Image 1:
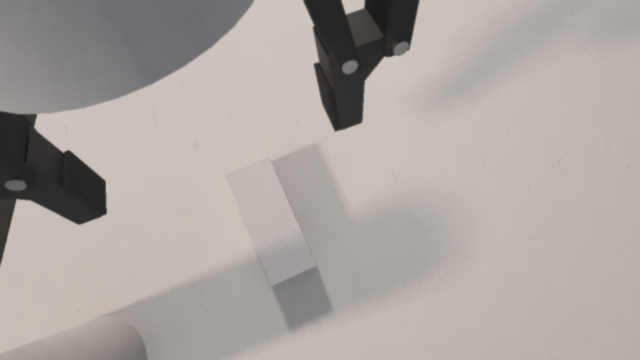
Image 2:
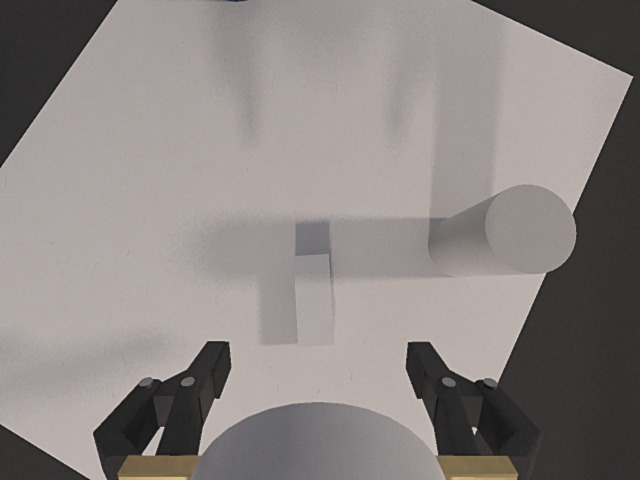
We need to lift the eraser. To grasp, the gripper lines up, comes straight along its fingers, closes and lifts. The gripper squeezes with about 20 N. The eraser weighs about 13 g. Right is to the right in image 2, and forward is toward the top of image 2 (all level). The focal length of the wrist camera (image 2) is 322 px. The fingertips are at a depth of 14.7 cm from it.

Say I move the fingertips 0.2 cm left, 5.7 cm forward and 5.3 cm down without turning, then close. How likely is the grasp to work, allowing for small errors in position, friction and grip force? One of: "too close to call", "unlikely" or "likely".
too close to call

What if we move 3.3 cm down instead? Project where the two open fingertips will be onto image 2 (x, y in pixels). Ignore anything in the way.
(246, 341) and (390, 341)

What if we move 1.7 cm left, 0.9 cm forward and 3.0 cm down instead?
(215, 325) and (361, 325)

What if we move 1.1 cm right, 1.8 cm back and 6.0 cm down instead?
(272, 362) and (398, 362)

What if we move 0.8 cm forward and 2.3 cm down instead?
(243, 329) and (393, 329)

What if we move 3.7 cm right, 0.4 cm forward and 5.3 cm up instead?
(308, 379) and (580, 379)

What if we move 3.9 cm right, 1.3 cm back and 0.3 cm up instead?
(316, 387) and (497, 387)

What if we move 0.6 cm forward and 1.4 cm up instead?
(222, 346) and (414, 346)
